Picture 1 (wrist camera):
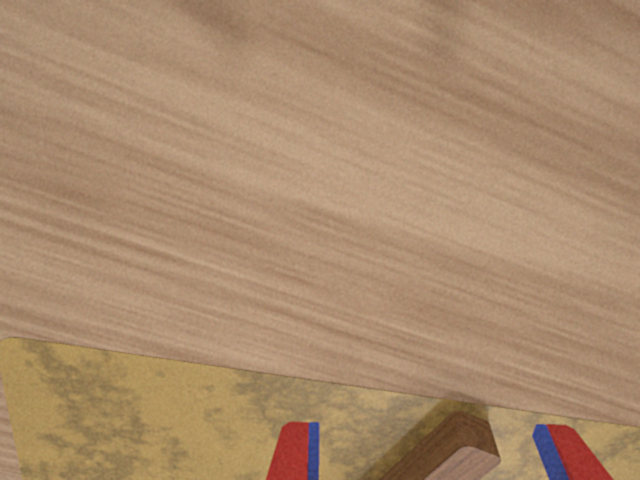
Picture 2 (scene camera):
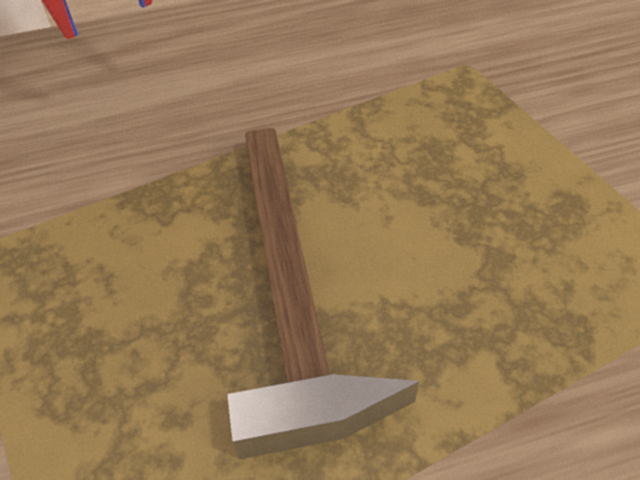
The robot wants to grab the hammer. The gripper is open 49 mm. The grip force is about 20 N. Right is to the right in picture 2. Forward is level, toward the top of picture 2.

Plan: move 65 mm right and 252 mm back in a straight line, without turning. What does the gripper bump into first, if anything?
Nothing
